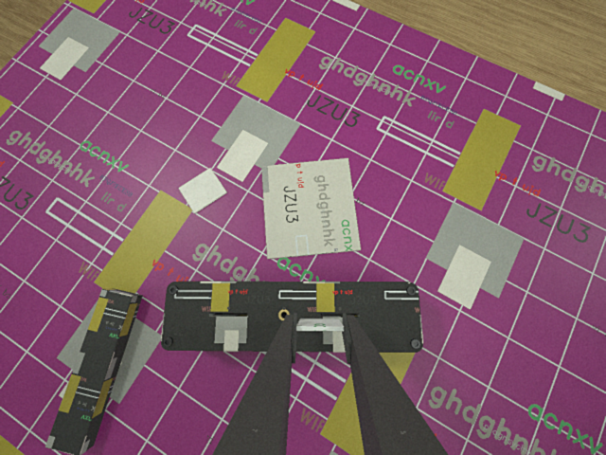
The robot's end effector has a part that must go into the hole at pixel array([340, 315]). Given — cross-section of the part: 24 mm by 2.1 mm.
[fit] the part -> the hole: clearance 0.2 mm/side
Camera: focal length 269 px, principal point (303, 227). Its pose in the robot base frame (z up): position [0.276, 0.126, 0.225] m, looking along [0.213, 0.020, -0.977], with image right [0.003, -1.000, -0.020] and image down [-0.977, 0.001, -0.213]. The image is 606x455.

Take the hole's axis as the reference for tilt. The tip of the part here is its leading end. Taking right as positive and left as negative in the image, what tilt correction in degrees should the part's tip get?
-2°

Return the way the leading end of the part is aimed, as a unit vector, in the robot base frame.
[0.00, -0.03, -1.00]

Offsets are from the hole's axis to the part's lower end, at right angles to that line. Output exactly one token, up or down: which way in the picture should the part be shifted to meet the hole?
up

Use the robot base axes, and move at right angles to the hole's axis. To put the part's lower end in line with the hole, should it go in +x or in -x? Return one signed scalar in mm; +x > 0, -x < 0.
3.1

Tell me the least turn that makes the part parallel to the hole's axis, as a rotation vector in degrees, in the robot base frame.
[2, 0, 0]

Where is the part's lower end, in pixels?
(319, 320)

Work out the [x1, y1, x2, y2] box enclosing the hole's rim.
[320, 313, 359, 317]

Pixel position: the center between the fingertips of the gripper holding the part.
(319, 322)

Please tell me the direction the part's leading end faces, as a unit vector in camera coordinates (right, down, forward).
[0.05, 0.21, 0.98]

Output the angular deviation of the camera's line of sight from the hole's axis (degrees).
8 degrees

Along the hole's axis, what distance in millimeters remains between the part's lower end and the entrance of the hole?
Can't tell exactly from nearly end-on: probably 0 to 14 mm. A side view would settle it.

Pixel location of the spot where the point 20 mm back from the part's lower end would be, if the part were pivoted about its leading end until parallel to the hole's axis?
(320, 325)
